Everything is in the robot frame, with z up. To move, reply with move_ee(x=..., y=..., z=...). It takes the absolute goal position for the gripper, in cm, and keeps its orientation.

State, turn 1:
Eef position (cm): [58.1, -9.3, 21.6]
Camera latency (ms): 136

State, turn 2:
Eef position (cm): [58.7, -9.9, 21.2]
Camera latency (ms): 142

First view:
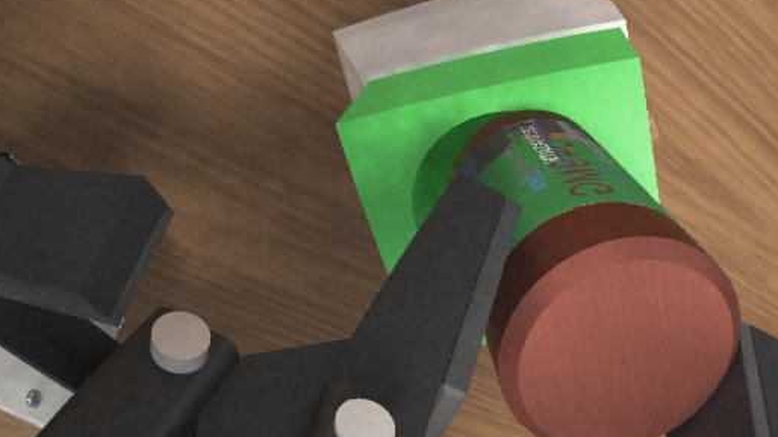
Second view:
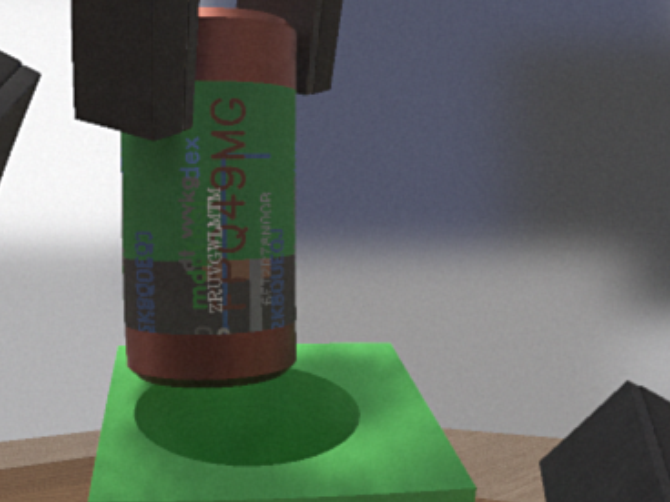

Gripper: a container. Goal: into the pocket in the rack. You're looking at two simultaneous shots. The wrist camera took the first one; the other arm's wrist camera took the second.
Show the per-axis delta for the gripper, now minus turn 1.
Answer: [0.6, -0.6, -0.4]
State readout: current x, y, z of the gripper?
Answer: [58.7, -9.9, 21.2]
